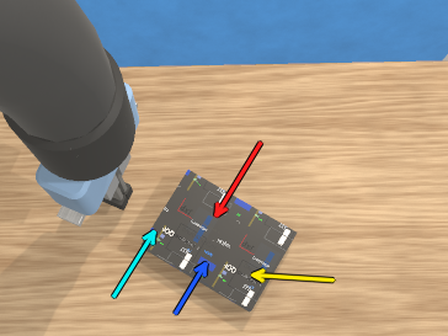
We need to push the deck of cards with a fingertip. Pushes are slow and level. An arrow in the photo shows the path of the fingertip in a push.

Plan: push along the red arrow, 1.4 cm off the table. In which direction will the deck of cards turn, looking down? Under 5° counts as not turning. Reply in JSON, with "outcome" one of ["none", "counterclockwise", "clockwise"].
{"outcome": "counterclockwise"}
